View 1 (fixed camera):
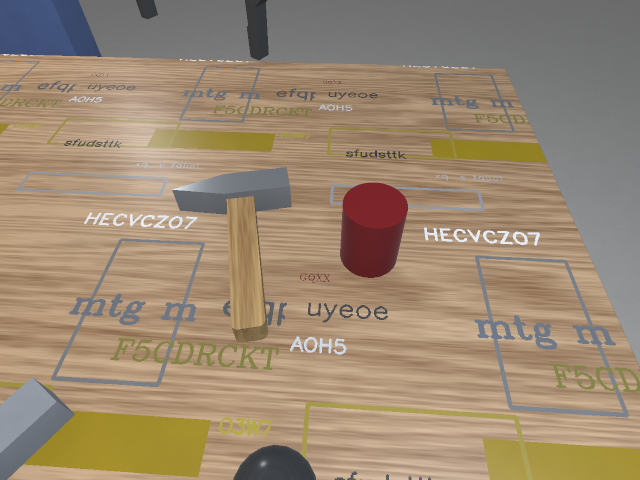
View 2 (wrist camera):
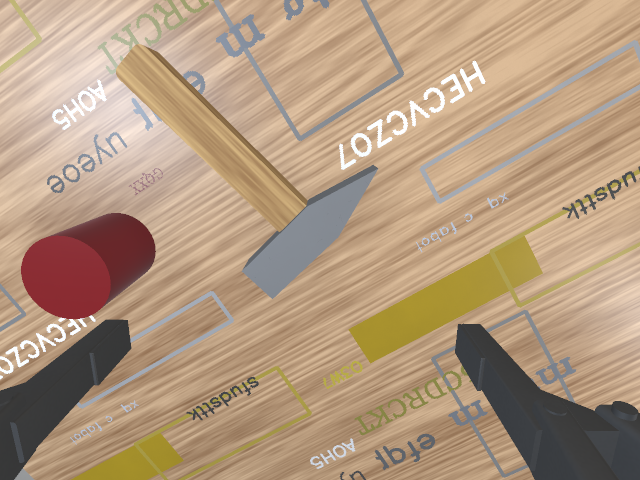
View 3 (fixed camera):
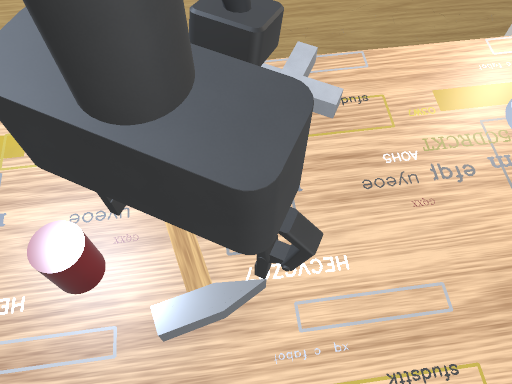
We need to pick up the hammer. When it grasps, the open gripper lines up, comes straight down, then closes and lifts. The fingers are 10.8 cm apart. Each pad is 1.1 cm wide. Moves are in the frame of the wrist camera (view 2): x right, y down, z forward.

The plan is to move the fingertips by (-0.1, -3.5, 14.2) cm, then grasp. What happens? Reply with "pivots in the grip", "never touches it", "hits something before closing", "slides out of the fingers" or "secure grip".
never touches it

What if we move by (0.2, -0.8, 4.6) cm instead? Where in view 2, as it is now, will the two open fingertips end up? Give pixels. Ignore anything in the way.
(182, 291) and (424, 294)
